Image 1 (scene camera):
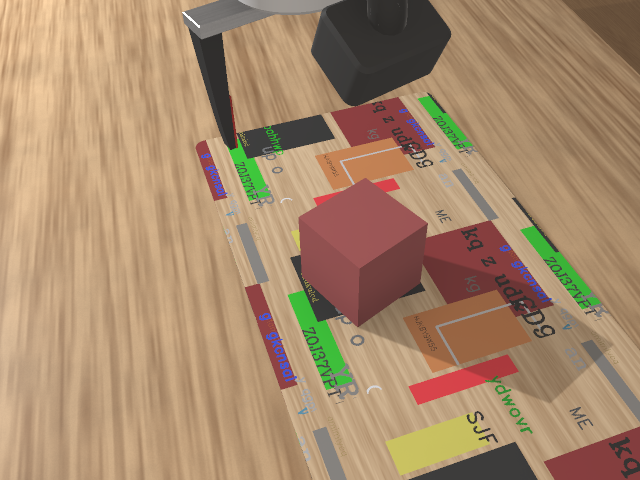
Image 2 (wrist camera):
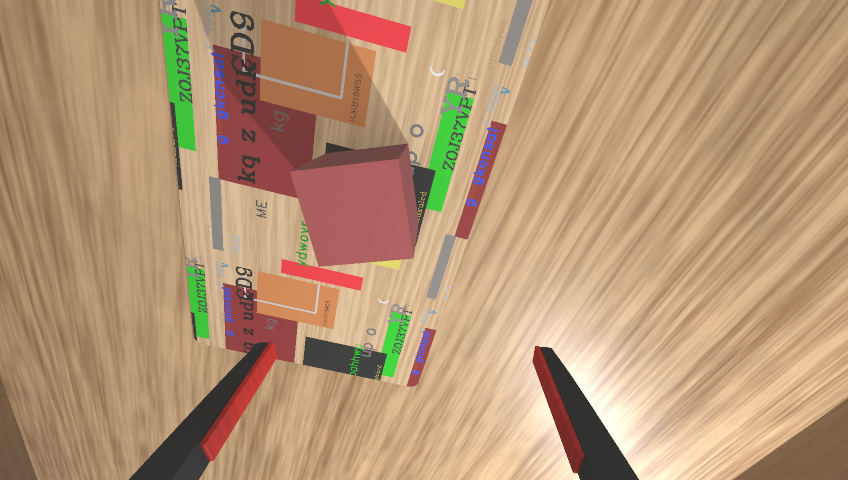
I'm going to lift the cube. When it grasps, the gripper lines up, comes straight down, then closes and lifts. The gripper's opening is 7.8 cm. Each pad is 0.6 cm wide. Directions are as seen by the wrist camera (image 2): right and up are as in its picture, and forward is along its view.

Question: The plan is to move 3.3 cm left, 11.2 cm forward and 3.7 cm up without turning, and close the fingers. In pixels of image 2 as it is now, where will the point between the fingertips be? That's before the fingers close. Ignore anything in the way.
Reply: [365, 234]

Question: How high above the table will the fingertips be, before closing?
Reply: 2.6 cm

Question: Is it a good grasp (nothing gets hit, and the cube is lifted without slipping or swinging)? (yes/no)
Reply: yes
